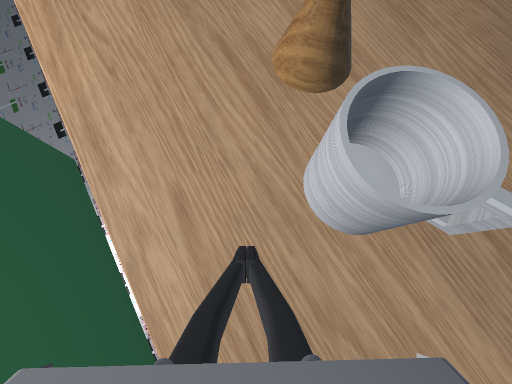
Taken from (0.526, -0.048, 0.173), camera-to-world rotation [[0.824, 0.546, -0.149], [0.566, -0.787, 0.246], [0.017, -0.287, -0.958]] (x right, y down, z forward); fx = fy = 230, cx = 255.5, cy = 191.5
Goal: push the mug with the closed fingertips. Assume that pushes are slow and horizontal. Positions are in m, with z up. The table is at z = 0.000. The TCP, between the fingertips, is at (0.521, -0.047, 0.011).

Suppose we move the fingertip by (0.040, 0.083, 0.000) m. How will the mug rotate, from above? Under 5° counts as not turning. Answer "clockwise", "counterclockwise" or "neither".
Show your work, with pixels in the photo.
The push goes from (246, 255) to (355, 192).
In the photo, it goes mostly right.
The center of mass is at (381, 174). Projected to the push's height, it's at (365, 185).
The push's line passes through the center of mass.
Pushing right, through the center of mass, slides it with almost no turn.
Answer: neither
